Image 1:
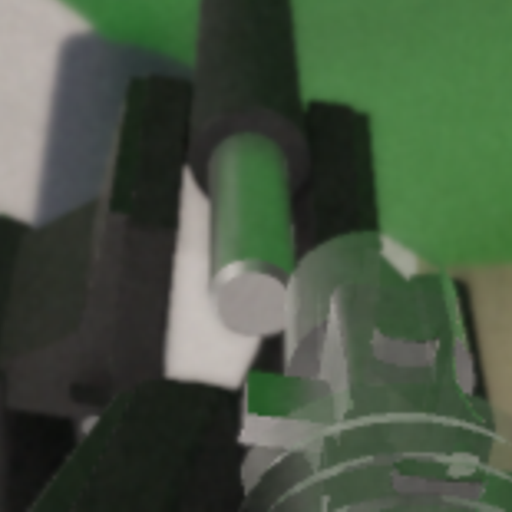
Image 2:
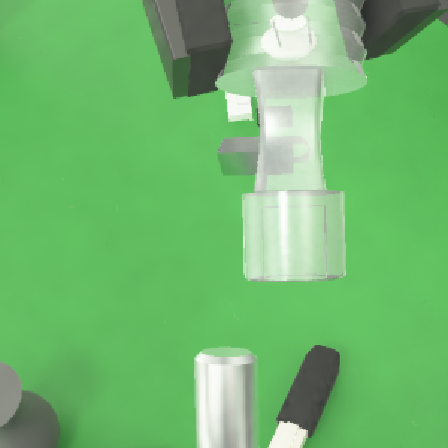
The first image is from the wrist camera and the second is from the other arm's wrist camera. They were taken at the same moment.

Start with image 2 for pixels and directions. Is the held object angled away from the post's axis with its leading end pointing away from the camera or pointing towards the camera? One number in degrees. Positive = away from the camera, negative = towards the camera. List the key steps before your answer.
If it were straight, the held object would be seen about 86° from end-on
It's seen about 85° from end-on
Its back end leans 86 - 85 = 1° towards the camera, so its leading end points away from the camera
So: 1

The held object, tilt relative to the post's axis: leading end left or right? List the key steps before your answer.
Leading end at [295, 278]
30 mm back along its center line: [291, 58]
If it were straight, that would be at [299, 58]
The difference has a component of 8.1 px left
At about 7.22 px/mm, that's 8.1 / 7.22 = 1.1 mm
Its back end leans asin(1.1 / 30) = 2° that way, so its leading end points right
So: right

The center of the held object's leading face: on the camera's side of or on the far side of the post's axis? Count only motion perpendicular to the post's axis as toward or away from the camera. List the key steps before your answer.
Image 2: leading end at [295, 278], post at [226, 352]
Image 1: leading end at [370, 303], post at [253, 304]
Let g be the gap along the axis, d the offset away from image 2's camera, and s the offset to the right in image 2
s ≈ 9.0 mm
In image 2 it looks 9.9 mm out along the axis: 0.98 g + 0.19 d - 0.01 s = 9.9
In image 1 it looks 0.1 mm out along the axis: 0.53 g - 0.85 d + 0.04 s = 0.1
Solving: g = 9.0 mm, d = 5.9 mm
So: far side

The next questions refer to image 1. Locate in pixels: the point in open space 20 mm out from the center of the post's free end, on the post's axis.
[261, 441]

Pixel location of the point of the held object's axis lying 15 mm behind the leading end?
[383, 411]

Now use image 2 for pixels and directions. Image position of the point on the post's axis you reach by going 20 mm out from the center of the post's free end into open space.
[227, 193]

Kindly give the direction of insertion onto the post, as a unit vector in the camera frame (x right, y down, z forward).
[-0.01, 1.00, -0.08]

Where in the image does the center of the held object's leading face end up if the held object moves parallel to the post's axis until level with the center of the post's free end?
[295, 344]

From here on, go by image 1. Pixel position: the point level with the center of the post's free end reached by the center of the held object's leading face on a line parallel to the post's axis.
[360, 248]
